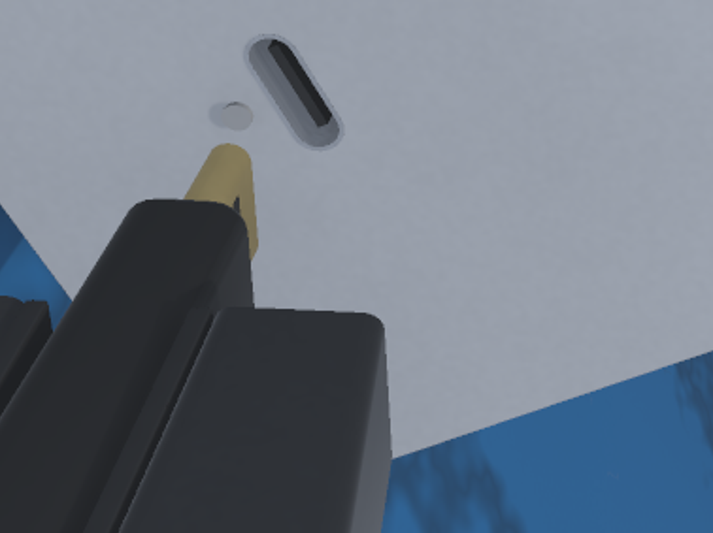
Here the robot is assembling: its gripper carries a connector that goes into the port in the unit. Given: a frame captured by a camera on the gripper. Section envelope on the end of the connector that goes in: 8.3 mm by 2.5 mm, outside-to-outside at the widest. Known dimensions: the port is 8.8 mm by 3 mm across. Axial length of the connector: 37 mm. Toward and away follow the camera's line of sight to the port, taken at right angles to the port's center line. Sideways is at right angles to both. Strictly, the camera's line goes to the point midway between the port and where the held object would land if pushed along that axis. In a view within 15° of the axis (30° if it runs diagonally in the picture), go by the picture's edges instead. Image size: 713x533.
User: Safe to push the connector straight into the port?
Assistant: No. Twist the connector 27 deg counterclockwise, as seen from its back end. Then slide it straight in.
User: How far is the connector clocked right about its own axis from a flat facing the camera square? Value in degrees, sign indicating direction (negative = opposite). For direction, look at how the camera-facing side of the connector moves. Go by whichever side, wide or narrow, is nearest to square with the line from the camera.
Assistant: -27
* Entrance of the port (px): [294, 93]
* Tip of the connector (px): [235, 199]
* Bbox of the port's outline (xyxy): [248, 38, 339, 146]
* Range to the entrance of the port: 12.1 cm
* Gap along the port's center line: 12 mm
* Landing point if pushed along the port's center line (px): [293, 91]
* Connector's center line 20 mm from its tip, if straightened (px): [105, 441]
